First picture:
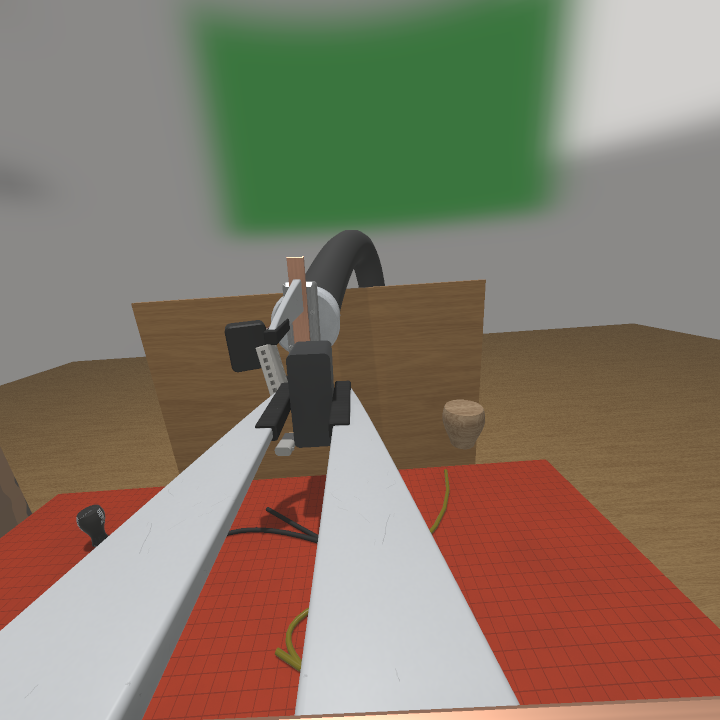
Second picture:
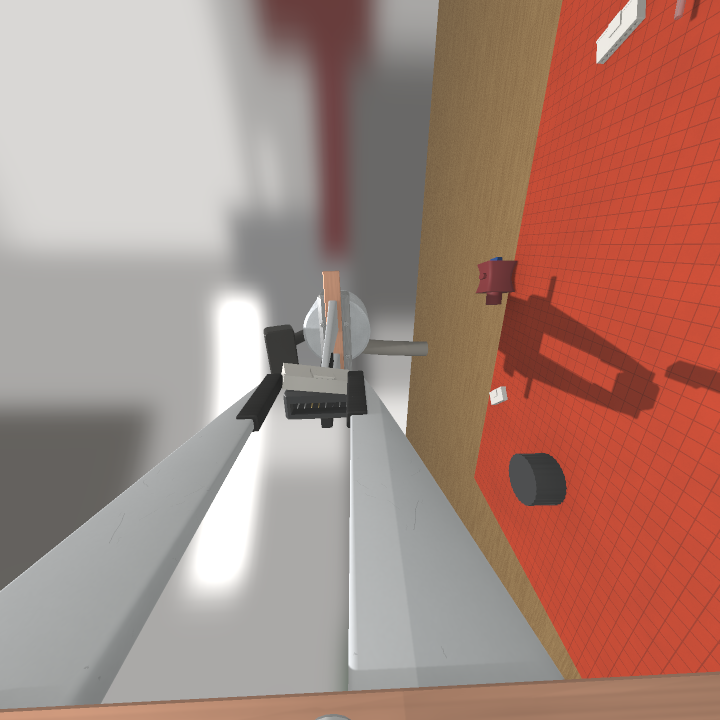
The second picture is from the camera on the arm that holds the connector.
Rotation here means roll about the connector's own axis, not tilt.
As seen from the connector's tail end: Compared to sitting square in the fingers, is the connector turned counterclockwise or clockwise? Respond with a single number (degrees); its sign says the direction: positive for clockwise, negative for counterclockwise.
15
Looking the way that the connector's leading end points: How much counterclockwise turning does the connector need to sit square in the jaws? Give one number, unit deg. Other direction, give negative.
15
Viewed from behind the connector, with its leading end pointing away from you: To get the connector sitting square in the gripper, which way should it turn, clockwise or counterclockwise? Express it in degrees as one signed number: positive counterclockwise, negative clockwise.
15
